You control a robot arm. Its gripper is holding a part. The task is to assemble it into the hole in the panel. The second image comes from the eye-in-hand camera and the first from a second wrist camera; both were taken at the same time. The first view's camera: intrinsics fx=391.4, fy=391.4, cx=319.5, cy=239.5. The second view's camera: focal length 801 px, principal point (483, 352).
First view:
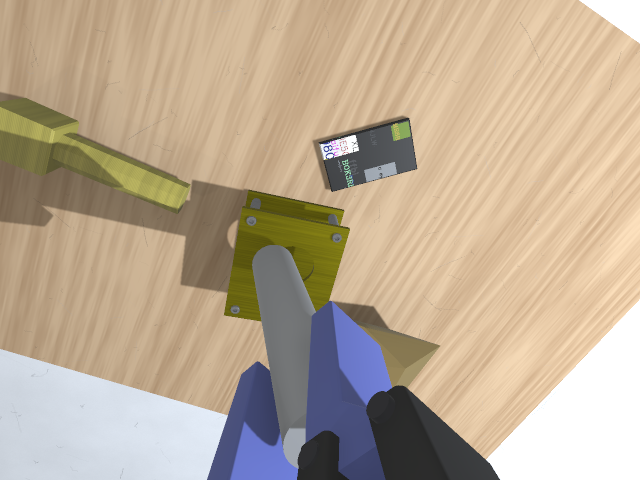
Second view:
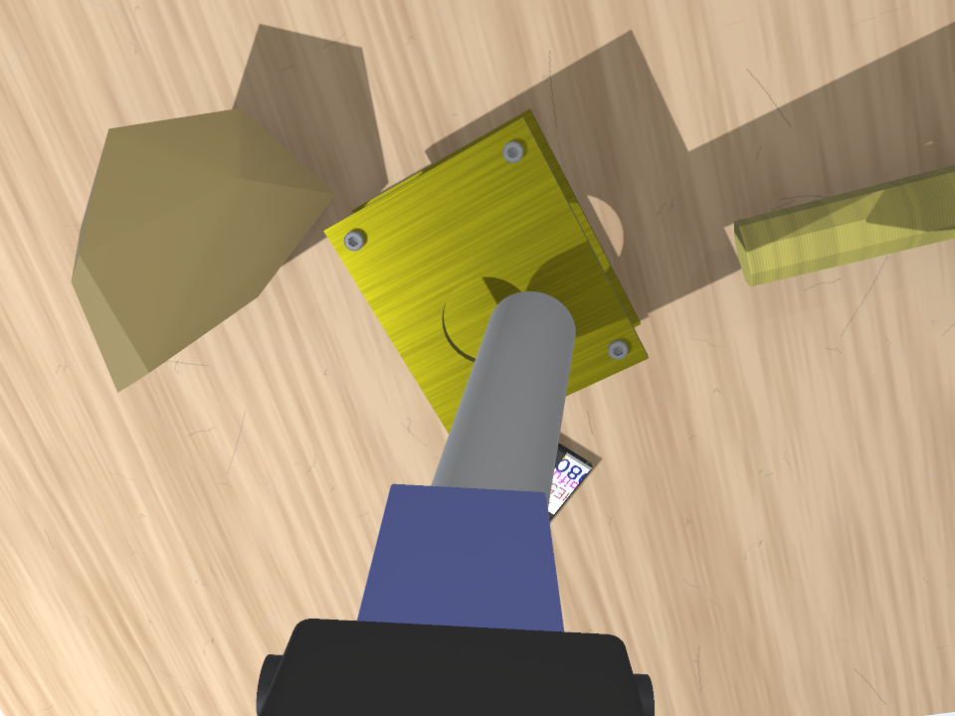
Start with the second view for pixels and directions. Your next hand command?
Swing the part's tail end 11 degrees to the near side, pivoting on its tip. Shift the part 11 mm left and 4 mm to the far side. Then guide it straight in.
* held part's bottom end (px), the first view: (272, 264)
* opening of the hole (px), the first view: (292, 265)
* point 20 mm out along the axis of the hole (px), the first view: (292, 286)
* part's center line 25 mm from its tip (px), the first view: (279, 286)
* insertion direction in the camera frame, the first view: [-0.06, -0.42, 0.90]
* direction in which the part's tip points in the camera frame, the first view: [-0.23, -0.34, 0.91]
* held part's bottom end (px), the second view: (531, 330)
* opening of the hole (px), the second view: (487, 321)
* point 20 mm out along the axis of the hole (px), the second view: (478, 350)
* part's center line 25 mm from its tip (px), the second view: (516, 390)
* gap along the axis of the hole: 10 mm
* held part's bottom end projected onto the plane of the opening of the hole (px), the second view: (534, 317)
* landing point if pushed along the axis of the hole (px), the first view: (273, 254)
